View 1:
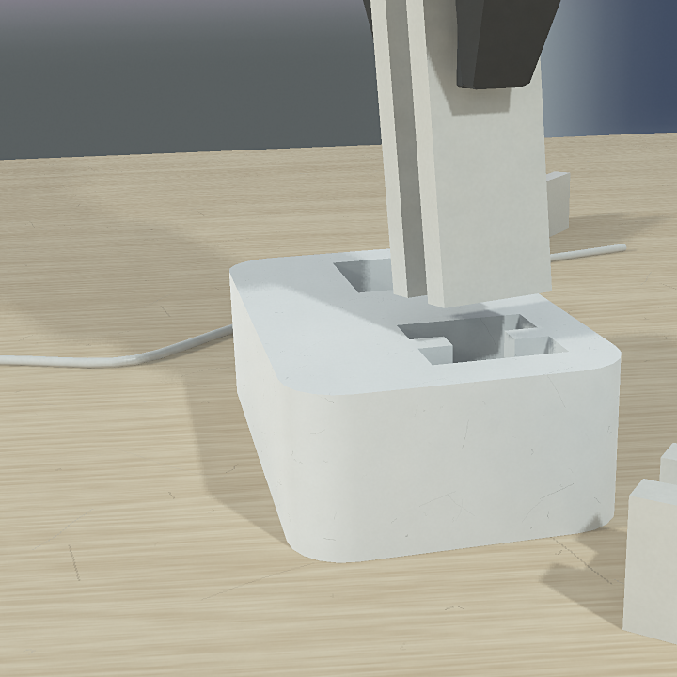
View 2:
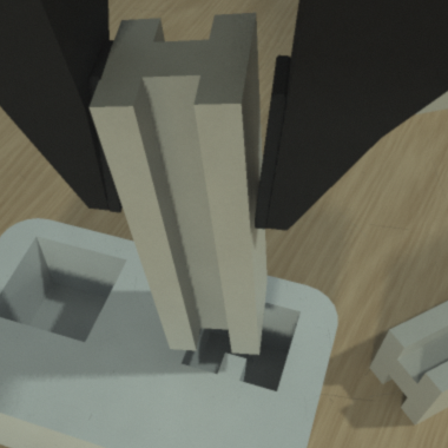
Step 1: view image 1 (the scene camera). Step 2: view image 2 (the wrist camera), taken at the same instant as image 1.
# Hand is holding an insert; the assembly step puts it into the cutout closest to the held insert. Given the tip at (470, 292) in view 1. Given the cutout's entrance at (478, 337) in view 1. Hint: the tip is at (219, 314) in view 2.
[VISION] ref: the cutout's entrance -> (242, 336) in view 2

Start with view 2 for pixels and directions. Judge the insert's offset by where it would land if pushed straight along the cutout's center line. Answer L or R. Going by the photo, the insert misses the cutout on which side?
L

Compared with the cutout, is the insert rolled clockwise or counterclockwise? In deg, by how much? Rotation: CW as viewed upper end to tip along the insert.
10° counterclockwise

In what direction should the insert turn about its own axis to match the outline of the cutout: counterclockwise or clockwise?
clockwise

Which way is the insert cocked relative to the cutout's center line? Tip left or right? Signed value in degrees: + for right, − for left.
7

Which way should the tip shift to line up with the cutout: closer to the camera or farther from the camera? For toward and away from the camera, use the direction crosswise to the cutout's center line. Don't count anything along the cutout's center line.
closer

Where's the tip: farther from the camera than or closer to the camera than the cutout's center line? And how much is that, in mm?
1.9 mm farther
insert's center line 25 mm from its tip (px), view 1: (461, 155)
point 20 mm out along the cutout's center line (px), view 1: (479, 228)
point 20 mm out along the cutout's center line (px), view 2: (247, 290)
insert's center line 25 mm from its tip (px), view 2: (208, 247)
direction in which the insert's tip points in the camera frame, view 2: [0.14, 0.51, 0.85]
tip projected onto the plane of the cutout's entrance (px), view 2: (219, 329)
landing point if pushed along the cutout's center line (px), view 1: (470, 327)
